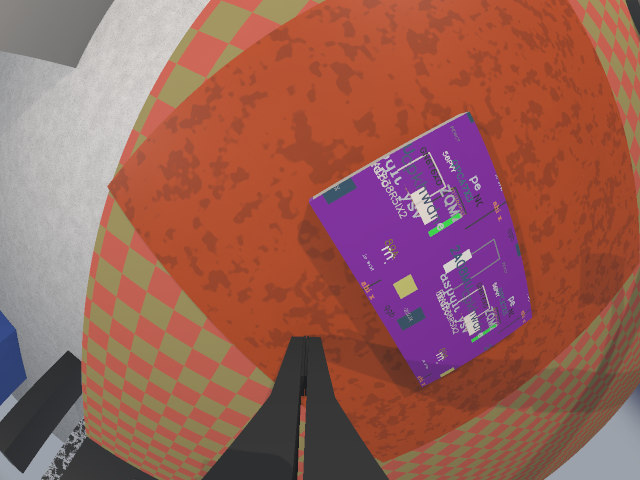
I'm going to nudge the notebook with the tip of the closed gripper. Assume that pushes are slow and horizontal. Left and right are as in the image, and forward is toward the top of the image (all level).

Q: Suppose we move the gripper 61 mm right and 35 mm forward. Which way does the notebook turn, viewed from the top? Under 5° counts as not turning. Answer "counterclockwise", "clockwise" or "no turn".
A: no turn

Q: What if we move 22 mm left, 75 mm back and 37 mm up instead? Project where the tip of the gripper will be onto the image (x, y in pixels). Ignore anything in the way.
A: (274, 461)

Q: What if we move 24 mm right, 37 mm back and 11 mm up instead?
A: (345, 399)

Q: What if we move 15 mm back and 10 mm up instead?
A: (306, 375)
